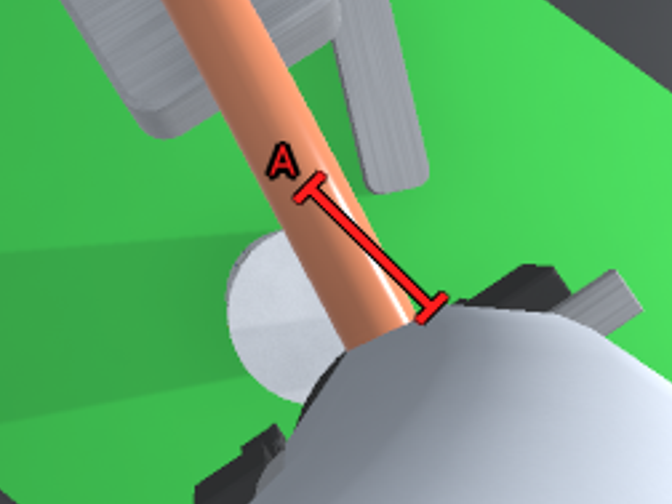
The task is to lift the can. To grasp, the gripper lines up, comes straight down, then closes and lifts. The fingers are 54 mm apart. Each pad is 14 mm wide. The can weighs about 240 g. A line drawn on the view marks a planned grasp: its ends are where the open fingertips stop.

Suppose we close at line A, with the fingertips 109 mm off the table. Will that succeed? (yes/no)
no
